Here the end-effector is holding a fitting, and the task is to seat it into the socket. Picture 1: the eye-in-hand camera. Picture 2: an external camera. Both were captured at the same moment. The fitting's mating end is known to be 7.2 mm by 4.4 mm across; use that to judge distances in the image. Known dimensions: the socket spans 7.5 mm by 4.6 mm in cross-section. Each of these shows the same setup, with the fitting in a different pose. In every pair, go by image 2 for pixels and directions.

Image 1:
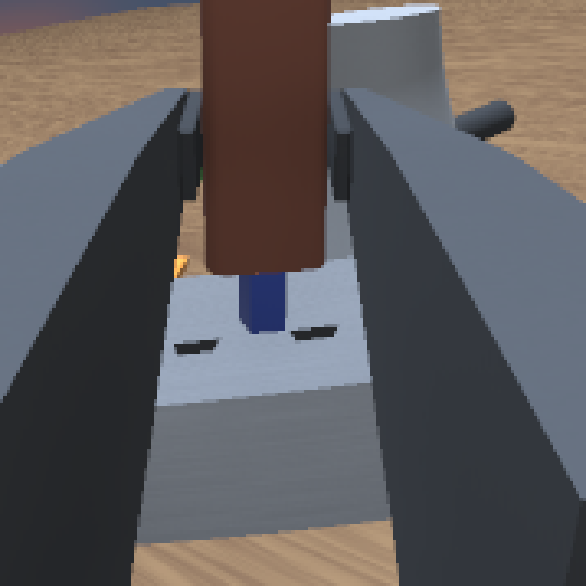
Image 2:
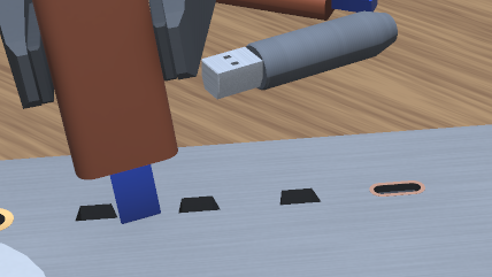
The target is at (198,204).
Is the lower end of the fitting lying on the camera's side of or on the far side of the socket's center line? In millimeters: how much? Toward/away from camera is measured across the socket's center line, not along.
4 mm to the camera's side

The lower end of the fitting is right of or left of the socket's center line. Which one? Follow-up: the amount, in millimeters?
11 mm left
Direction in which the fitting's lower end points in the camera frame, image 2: [0.14, 0.83, 0.54]

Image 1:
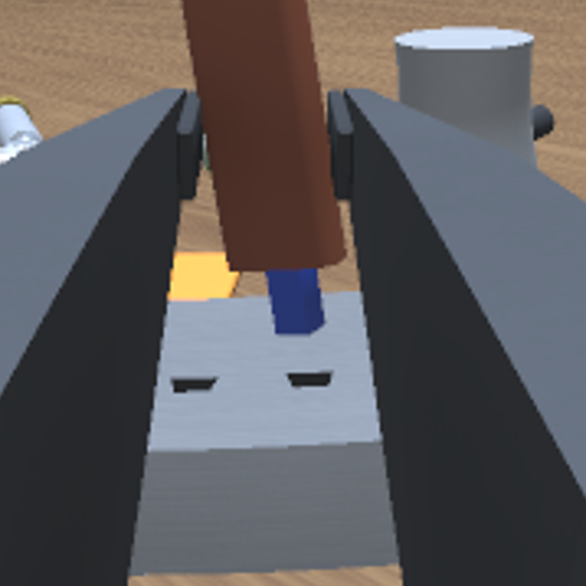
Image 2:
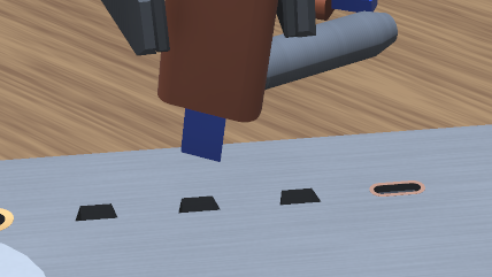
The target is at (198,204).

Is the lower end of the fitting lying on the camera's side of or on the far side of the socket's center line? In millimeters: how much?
3 mm to the far side

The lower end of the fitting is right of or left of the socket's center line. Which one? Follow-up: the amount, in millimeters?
1 mm right
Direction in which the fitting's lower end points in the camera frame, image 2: [-0.13, 0.73, 0.68]

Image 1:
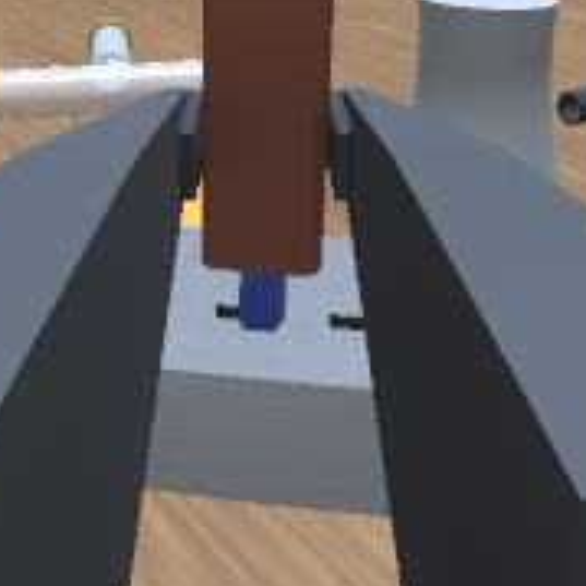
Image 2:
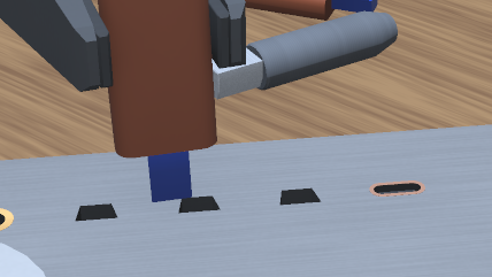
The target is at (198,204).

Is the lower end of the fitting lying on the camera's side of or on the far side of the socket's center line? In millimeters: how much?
3 mm to the far side

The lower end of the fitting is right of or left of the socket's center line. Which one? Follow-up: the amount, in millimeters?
5 mm left
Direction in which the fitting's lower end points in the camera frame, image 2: [0.03, 0.80, 0.60]
